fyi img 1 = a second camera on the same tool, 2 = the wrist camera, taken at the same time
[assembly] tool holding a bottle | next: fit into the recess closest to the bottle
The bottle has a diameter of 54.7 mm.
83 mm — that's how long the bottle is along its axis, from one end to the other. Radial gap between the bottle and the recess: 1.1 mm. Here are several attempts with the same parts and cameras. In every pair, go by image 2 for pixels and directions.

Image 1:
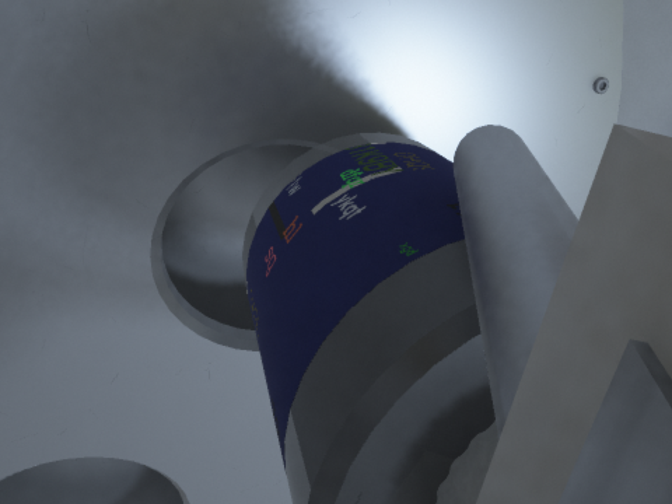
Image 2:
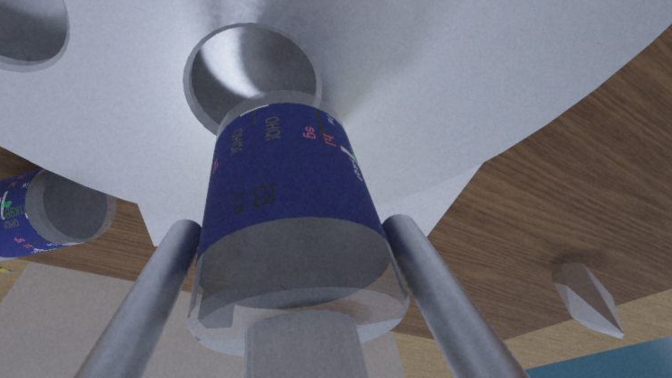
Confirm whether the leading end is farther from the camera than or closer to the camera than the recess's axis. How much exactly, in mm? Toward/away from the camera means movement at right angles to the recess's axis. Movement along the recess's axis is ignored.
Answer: farther, 13.2 mm

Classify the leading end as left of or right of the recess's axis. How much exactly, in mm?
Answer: right, 13.6 mm

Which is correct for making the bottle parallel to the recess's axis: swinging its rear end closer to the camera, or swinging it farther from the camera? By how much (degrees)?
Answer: closer, 1 deg

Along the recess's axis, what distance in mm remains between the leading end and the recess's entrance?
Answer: 16.2 mm

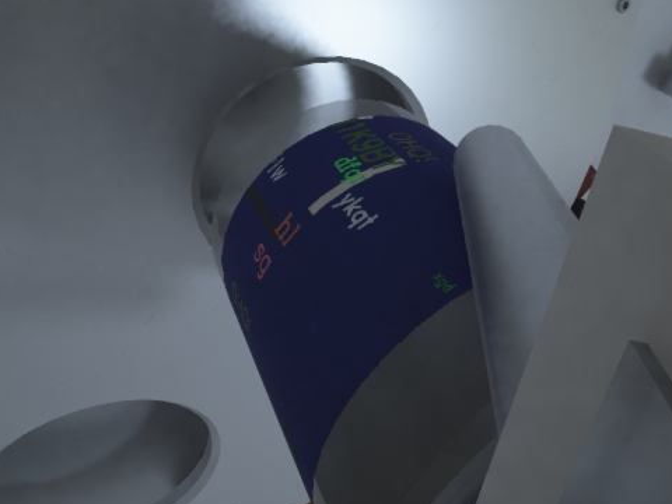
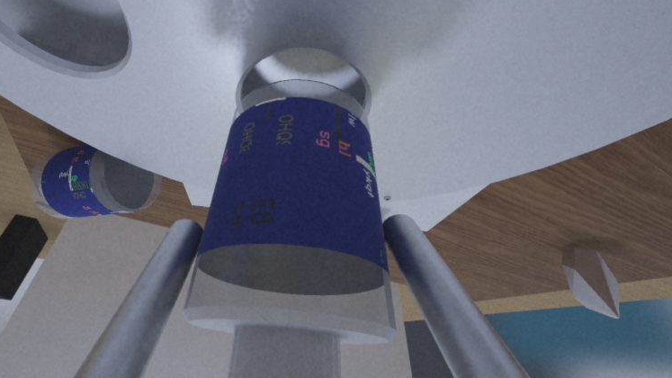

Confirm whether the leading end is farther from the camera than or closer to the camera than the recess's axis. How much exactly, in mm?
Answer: closer, 2.7 mm

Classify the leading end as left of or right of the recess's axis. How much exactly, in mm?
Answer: left, 0.5 mm

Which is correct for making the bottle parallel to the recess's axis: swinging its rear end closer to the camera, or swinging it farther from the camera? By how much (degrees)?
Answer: closer, 1 deg

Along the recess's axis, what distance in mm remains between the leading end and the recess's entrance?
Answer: 15.6 mm
